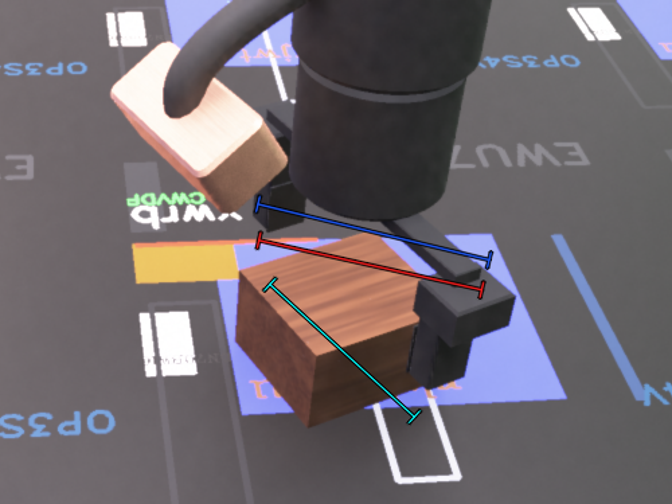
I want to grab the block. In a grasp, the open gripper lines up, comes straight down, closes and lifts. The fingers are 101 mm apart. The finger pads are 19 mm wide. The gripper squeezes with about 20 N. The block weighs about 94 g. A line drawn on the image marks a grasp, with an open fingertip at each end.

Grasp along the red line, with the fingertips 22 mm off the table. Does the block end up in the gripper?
No.
